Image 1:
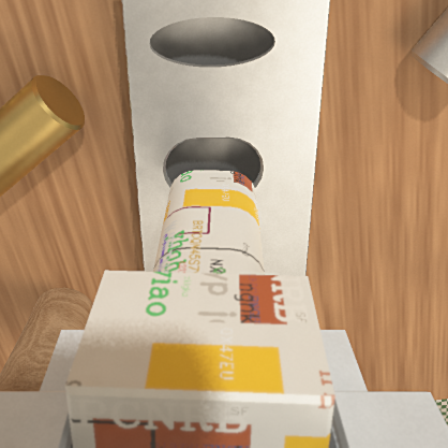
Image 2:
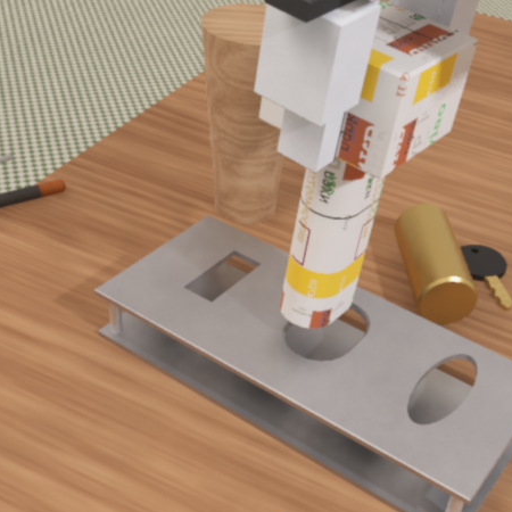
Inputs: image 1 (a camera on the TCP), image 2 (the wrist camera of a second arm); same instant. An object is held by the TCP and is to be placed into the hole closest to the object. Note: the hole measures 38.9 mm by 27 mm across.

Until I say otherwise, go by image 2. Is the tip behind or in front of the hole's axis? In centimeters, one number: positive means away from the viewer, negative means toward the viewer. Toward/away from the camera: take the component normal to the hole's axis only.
0.3
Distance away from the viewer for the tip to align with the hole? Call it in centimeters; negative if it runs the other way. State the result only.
-0.3
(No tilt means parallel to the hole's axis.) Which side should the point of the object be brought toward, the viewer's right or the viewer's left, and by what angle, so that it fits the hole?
The viewer's right, 5°
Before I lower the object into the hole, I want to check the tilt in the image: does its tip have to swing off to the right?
Yes
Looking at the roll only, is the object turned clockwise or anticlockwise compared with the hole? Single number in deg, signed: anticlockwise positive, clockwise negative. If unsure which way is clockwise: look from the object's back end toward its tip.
-1
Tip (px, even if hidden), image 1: (212, 195)
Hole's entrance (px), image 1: (213, 169)
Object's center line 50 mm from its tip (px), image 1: (208, 275)
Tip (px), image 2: (316, 303)
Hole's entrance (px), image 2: (326, 328)
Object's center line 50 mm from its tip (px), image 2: (340, 198)
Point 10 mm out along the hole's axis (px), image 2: (329, 309)
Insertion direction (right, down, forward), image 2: [-0.09, 0.77, 0.63]
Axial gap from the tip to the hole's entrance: 0.9 cm
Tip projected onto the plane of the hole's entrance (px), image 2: (314, 320)
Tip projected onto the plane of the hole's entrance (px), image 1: (212, 183)
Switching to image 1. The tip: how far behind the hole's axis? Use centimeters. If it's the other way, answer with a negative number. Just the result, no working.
0.6
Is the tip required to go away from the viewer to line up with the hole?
No
